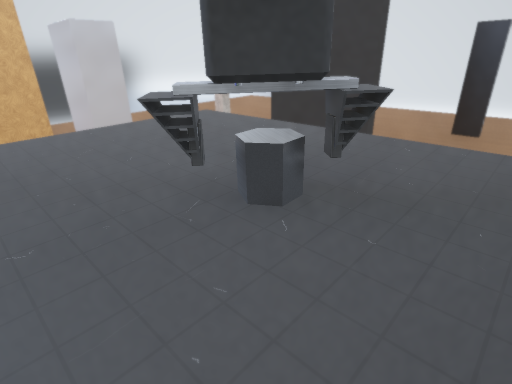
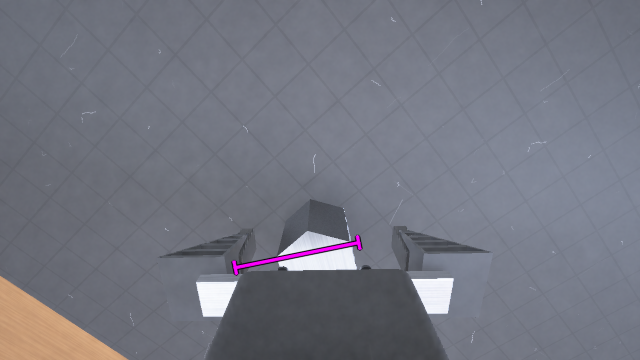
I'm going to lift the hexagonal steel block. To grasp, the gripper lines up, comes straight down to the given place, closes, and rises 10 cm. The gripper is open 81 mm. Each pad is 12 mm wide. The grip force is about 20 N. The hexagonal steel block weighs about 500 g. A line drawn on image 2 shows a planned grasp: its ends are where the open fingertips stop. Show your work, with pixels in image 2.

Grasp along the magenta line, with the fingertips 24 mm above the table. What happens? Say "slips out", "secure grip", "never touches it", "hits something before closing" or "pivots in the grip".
Open fingertips: [235, 267] and [358, 242]
Way in: clear.
The fingers overlap it by 18 mm from their tips.
Width at the pads: 41 mm
Once gripped, the pads press on it head-on.
Weight: about 500 g
Center of mass: [318, 246], 1 mm horizontally from the middle of where it's gripped
The pads can hold that.
Answer: secure grip
